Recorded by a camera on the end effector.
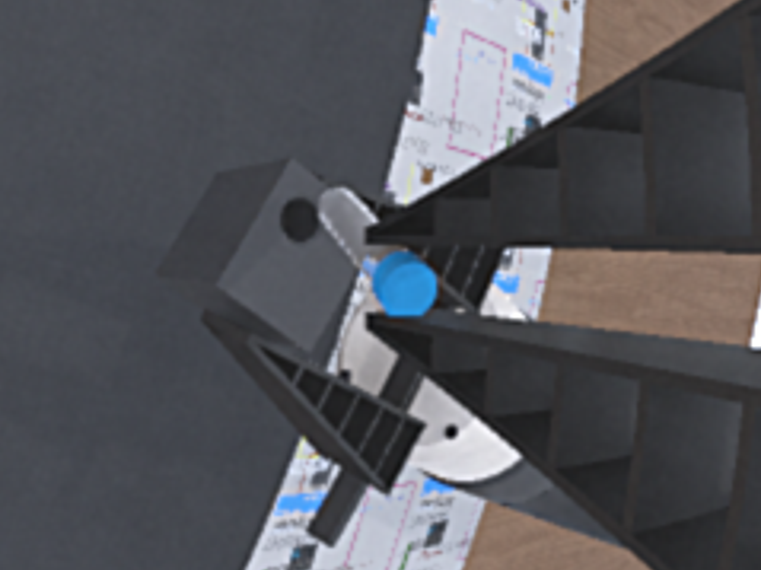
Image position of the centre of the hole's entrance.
(301, 219)

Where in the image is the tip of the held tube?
(335, 206)

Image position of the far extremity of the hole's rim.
(321, 218)

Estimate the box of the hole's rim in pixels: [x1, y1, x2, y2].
[282, 197, 321, 242]

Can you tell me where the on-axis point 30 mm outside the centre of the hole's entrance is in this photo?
(369, 217)

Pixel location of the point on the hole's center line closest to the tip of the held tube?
(334, 218)

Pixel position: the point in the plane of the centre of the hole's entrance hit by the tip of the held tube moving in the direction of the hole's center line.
(303, 208)

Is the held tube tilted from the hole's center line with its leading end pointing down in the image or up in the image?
Up

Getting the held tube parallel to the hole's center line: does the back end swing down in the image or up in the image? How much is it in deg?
Up, 20°

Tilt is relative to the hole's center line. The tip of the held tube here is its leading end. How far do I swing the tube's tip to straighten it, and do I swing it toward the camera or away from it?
12°, toward the camera

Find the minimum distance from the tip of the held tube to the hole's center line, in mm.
2.5 mm
